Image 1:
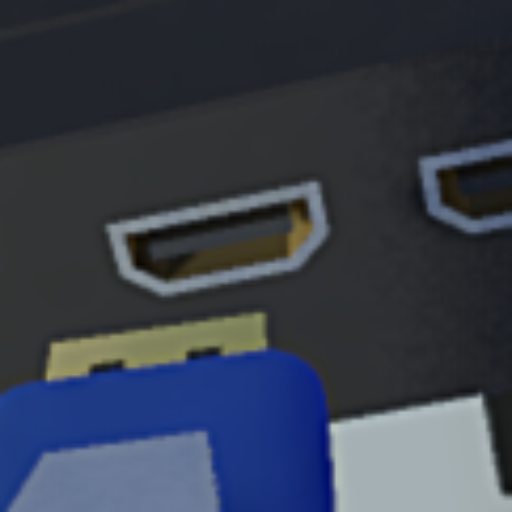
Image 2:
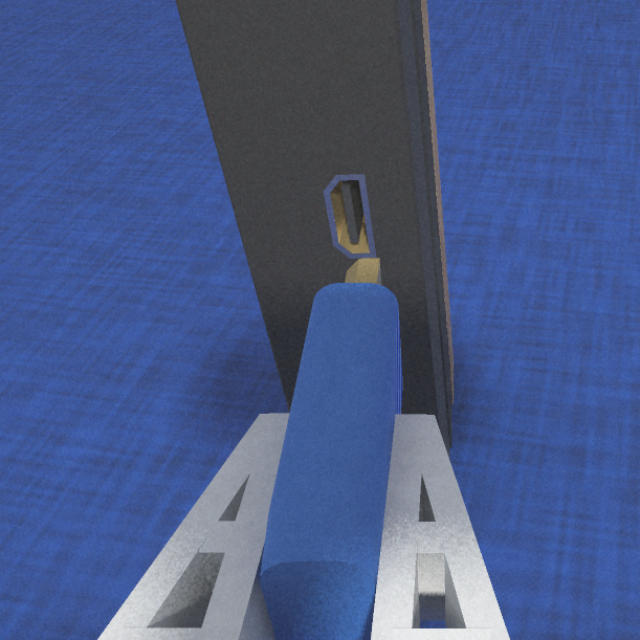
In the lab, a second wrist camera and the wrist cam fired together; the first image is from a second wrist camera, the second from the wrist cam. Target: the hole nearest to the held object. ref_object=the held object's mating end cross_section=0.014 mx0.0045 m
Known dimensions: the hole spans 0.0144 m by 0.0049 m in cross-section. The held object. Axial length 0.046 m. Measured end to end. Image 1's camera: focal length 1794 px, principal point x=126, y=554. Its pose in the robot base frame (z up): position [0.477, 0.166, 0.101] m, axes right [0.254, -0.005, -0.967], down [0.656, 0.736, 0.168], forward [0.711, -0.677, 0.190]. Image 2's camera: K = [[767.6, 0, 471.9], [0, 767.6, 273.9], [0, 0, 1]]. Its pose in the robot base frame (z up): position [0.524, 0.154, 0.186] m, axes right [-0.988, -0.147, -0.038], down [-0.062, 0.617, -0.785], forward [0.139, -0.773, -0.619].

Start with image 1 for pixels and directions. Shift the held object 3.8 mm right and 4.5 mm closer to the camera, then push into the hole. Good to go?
No. That move goes the wrong way. Twist the held object 3° counterclockwise, as seen from its tail end. Move the held object 3.8 mm right and 4.5 mm farther from the camera. Then push it straight in.
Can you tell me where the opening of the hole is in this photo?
x=221, y=243
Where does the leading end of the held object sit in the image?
x=163, y=355
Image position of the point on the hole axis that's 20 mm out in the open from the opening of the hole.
x=219, y=384
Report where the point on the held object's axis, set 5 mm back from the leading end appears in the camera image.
x=161, y=397
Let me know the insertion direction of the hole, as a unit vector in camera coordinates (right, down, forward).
[0.05, -0.62, 0.78]
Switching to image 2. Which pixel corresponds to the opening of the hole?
x=349, y=218
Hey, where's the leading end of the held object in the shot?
x=366, y=298
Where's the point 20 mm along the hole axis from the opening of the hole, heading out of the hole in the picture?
x=333, y=296
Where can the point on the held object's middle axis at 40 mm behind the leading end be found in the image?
x=332, y=563
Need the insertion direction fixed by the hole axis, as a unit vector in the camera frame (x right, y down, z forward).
[-0.01, -0.62, 0.79]
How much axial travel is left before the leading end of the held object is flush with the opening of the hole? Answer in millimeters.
23.7 mm
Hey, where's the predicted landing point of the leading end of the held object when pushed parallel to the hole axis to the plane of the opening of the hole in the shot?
x=380, y=203
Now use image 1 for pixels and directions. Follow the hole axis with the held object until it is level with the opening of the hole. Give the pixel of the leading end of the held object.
x=173, y=188
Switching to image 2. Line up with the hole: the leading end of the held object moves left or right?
Left
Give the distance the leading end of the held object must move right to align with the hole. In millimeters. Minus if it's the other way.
-4.5
